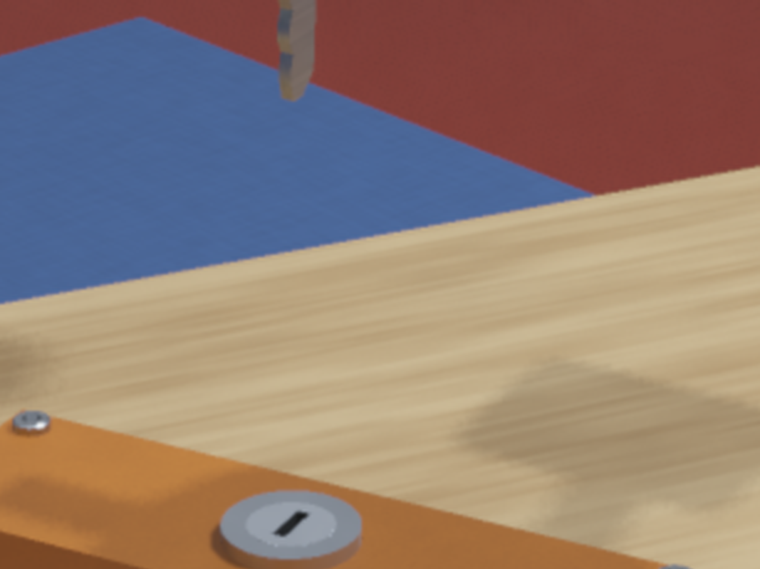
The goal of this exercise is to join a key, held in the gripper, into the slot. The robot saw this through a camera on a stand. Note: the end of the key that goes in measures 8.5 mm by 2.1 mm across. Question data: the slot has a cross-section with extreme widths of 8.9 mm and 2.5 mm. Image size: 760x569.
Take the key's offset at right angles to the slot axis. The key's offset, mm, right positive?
1 mm

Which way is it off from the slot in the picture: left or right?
Right

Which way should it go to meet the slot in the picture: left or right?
Left
